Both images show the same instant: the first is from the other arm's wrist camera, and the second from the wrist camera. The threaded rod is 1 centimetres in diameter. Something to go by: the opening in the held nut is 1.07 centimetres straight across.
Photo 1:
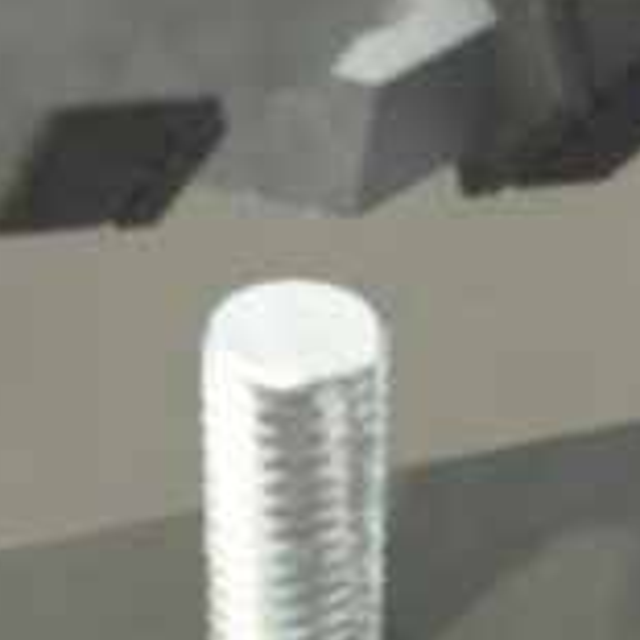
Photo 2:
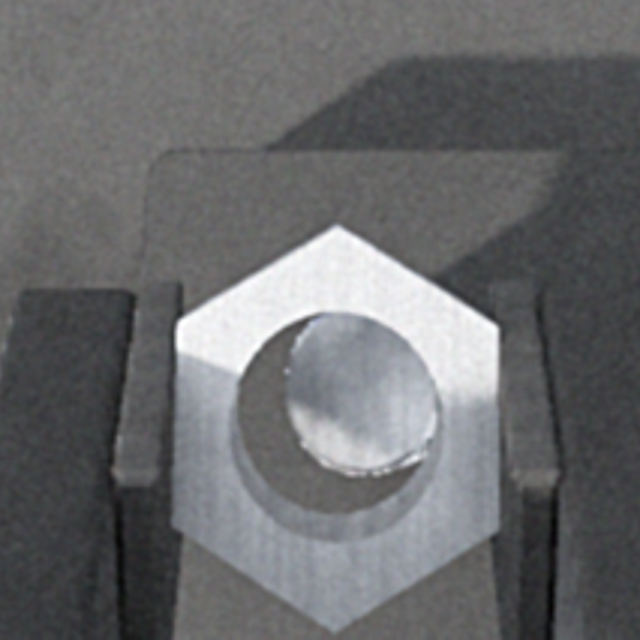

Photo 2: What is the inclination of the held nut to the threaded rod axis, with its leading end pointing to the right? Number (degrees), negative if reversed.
-5
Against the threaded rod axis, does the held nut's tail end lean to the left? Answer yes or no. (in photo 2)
no
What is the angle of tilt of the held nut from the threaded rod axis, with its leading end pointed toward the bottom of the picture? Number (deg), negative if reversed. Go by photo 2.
-6
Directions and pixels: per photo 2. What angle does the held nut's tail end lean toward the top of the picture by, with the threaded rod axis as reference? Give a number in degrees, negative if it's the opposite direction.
-6
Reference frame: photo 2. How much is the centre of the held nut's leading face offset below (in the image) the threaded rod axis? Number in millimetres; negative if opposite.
+1.1
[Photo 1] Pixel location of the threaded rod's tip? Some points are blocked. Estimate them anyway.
(295, 328)
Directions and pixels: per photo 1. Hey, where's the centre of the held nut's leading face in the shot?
(294, 114)
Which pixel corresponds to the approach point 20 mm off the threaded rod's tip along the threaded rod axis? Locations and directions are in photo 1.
(294, 4)
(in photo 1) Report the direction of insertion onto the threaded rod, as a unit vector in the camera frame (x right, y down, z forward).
[-0.11, 0.79, 0.61]
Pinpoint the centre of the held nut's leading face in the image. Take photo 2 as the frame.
(336, 405)
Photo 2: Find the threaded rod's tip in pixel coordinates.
(363, 386)
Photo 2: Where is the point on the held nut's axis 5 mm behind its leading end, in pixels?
(336, 416)
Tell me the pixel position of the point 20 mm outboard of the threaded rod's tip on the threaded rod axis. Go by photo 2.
(334, 380)
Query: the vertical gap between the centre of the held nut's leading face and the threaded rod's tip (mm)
14.4 mm
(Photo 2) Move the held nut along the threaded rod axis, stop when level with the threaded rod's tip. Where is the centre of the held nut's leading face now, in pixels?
(357, 406)
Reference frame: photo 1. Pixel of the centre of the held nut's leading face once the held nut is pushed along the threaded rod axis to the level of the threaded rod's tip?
(295, 341)
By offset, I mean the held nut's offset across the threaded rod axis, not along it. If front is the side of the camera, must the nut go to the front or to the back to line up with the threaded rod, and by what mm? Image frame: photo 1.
To the back, 1.2 mm.
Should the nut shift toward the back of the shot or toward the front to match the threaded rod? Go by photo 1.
Toward the back
